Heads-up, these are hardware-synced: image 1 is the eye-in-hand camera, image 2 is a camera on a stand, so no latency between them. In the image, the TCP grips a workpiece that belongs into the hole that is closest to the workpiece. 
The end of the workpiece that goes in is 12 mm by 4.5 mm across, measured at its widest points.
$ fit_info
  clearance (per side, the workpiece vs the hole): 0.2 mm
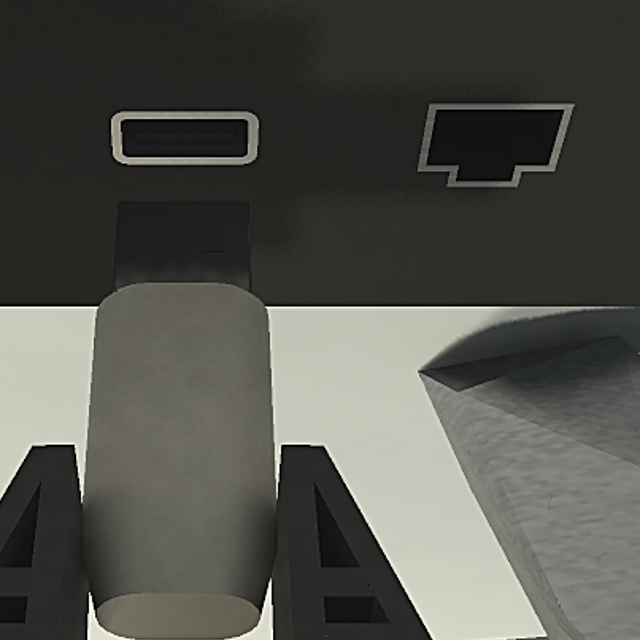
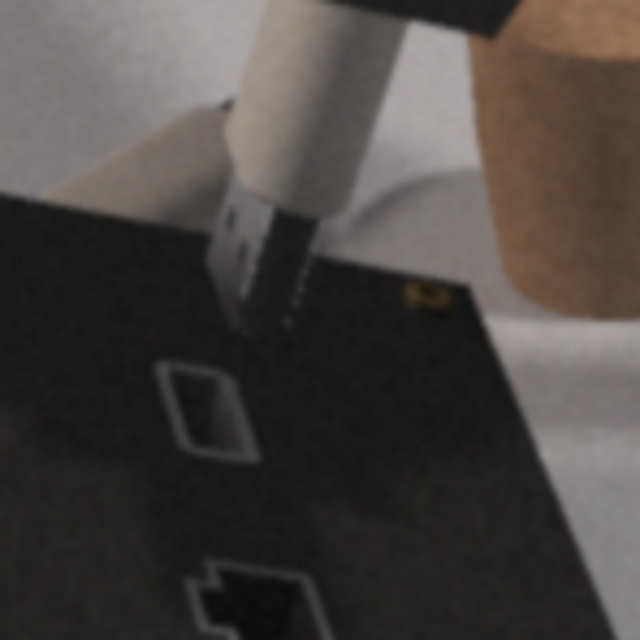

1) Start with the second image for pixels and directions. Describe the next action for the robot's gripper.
It's lined up and straight, so guide it straight in.

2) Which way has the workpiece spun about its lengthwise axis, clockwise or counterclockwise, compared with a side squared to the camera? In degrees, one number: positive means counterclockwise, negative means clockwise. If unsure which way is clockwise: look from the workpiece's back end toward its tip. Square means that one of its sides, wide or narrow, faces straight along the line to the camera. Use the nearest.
19
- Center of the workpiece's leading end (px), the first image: (183, 216)
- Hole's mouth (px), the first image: (184, 138)
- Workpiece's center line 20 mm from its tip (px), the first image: (181, 389)
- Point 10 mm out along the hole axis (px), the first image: (184, 210)
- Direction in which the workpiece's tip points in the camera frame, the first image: [0.00, -0.77, 0.64]
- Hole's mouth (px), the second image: (206, 411)
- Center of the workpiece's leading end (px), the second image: (243, 300)
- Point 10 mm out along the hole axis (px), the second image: (240, 309)
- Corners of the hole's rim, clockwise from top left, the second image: (165, 367), (222, 377), (248, 457), (190, 447)
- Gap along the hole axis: 11 mm
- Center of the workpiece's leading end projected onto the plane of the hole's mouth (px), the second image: (207, 411)
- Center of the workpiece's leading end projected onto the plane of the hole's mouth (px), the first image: (184, 137)

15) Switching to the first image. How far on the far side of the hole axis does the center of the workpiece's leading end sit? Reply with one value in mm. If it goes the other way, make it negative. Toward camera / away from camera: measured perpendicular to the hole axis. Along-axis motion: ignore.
0

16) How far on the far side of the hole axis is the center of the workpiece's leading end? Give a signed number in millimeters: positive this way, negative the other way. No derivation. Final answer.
0
